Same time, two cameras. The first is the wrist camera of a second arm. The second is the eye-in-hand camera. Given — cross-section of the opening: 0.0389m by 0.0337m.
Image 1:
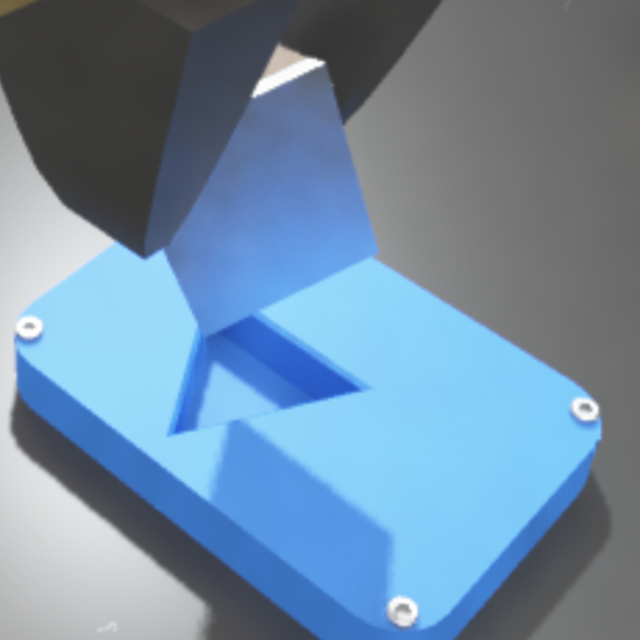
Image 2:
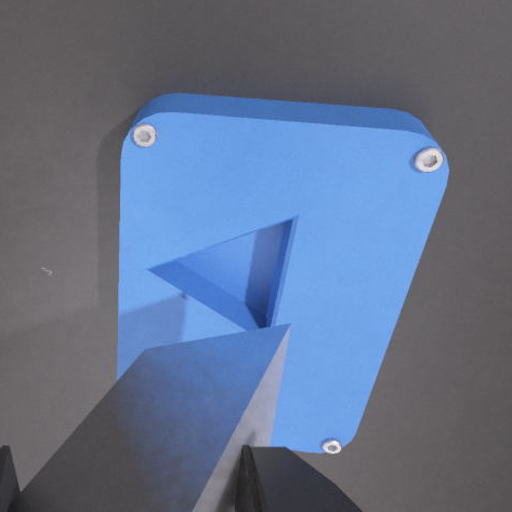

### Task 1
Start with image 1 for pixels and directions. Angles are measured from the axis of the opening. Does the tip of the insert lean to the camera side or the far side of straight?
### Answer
It leans to the far side, by 13°.
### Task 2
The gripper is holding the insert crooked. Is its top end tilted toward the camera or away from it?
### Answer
toward
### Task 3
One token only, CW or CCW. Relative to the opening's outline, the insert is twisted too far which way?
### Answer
CCW
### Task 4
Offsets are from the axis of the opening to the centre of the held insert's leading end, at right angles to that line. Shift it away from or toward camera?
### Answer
Away
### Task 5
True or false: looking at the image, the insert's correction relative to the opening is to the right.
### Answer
False
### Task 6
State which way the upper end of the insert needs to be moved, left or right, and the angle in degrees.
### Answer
Right, 15 degrees
